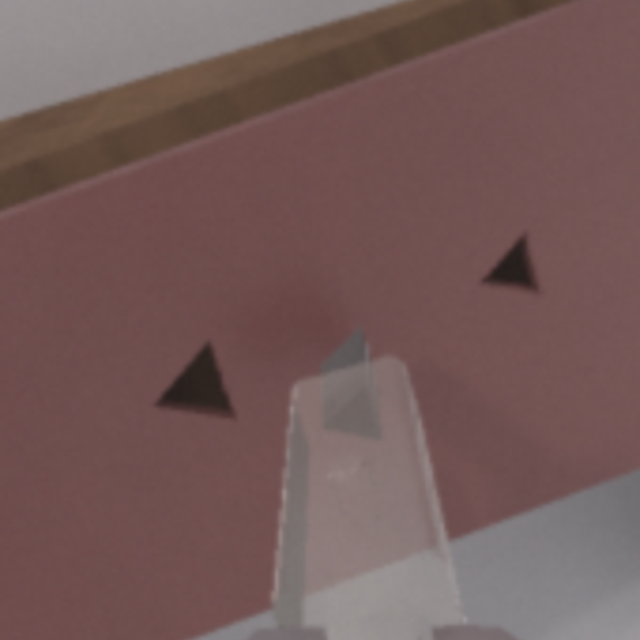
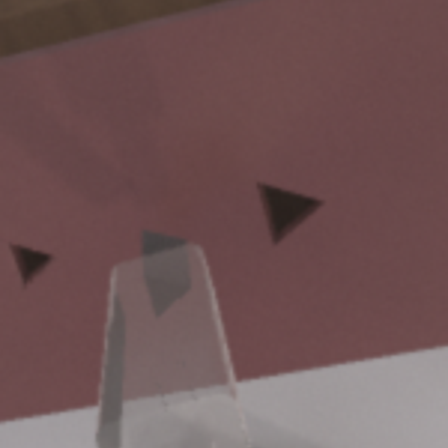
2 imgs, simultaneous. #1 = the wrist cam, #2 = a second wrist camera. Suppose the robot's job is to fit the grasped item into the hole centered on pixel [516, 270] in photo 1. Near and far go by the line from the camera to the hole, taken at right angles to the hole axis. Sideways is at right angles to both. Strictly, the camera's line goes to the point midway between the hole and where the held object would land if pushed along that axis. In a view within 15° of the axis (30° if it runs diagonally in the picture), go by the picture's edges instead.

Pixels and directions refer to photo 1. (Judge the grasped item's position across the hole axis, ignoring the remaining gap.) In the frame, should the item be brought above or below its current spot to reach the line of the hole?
Above
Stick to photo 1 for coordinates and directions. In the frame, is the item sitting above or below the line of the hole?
Below
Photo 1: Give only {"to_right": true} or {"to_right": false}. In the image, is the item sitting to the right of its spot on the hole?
{"to_right": false}
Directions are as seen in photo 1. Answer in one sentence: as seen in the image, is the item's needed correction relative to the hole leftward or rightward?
Its needed correction is rightward.
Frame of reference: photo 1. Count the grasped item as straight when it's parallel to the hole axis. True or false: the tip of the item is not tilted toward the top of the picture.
False
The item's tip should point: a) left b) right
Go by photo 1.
a
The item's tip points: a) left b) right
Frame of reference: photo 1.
b
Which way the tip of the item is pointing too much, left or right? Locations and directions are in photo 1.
It points too much to the right.
